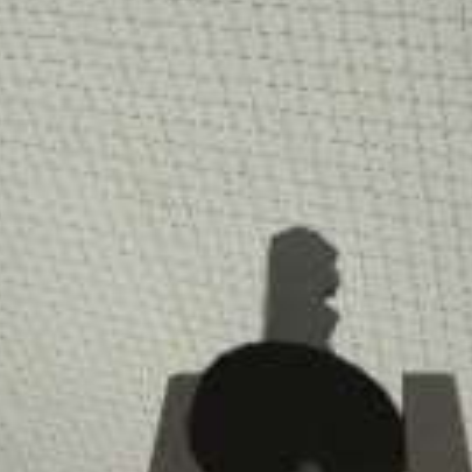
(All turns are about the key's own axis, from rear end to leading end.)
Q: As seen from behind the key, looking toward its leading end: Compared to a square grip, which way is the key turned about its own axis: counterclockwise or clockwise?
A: clockwise

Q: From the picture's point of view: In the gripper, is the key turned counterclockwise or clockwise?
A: clockwise

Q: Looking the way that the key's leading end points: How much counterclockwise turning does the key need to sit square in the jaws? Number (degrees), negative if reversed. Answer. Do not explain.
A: 18
